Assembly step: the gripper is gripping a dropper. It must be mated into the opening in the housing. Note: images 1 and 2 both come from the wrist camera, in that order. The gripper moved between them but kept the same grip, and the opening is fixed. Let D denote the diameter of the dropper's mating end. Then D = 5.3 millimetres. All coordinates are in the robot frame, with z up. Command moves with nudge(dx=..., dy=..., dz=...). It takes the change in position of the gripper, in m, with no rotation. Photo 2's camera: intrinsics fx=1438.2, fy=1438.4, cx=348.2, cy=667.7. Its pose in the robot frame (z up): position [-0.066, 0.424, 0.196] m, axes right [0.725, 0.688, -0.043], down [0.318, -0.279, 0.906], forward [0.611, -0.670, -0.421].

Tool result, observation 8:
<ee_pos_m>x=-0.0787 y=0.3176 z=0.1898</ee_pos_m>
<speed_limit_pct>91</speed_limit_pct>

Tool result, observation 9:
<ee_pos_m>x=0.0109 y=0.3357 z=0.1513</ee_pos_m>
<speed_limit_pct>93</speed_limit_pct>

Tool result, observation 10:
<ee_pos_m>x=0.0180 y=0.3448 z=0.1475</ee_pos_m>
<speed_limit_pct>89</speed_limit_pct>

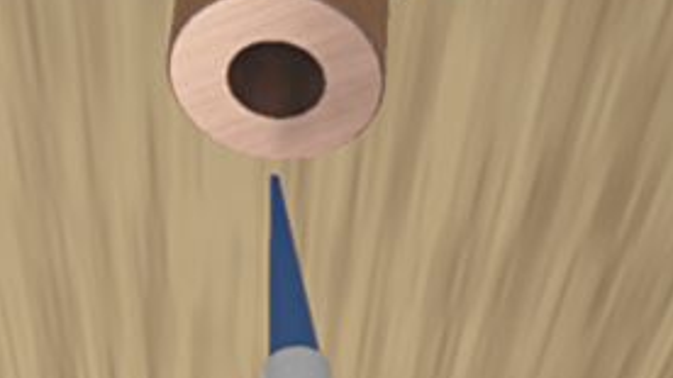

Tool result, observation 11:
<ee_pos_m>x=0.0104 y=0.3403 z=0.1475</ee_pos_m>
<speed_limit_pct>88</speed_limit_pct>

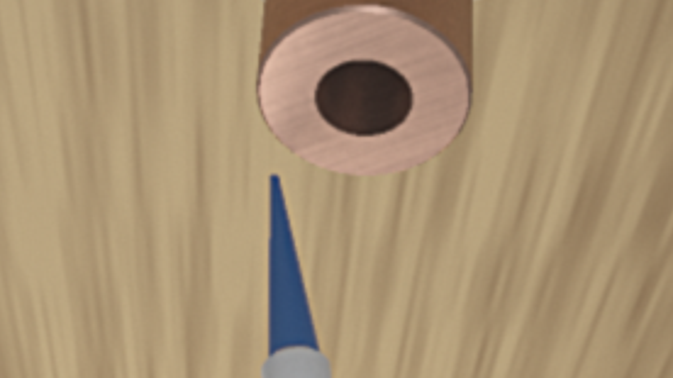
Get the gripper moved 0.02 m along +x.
nudge(dx=0.0200, dy=0.0000, dz=0.0000)
